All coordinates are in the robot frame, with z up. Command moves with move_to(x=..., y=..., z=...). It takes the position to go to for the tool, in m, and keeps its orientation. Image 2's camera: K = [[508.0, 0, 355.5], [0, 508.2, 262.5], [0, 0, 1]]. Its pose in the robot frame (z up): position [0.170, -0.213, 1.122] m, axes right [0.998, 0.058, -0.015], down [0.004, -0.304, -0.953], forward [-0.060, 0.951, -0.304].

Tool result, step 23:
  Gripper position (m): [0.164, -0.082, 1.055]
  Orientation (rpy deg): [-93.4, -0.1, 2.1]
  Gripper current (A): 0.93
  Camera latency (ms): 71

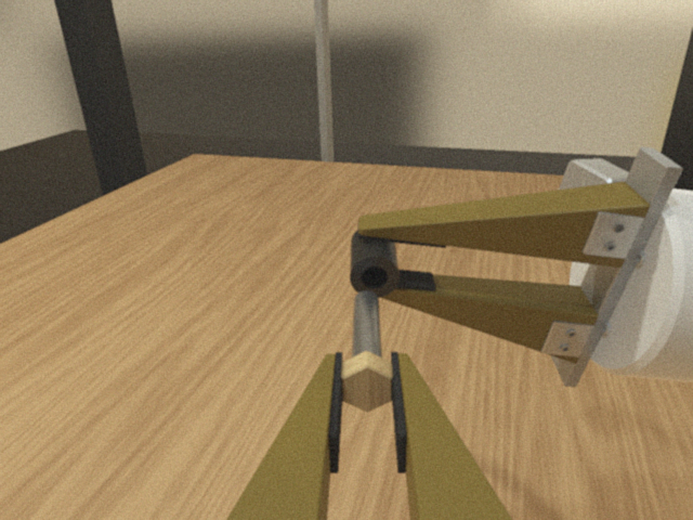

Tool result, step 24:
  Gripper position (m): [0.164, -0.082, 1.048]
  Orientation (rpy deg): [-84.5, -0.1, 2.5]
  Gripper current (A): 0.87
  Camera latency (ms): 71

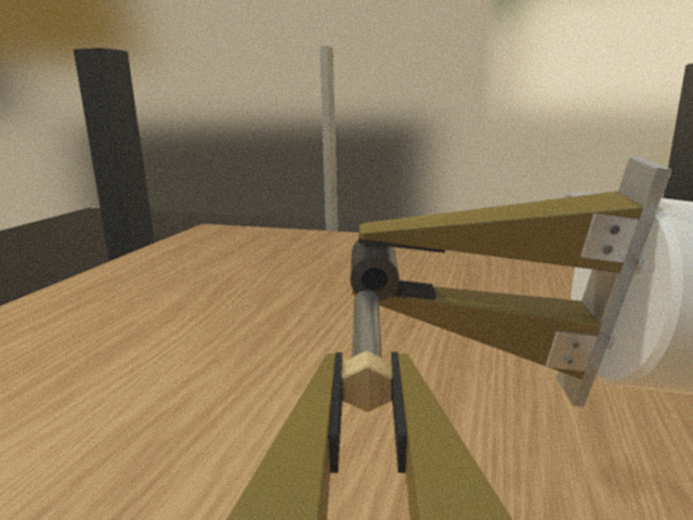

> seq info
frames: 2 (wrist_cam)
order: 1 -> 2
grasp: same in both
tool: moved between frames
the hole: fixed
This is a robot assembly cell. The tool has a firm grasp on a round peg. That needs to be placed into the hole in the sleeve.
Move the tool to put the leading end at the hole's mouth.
move_to(x=0.167, y=-0.075, z=1.054)
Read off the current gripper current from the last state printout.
0.87 A
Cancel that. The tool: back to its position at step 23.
move_to(x=0.164, y=-0.082, z=1.055)
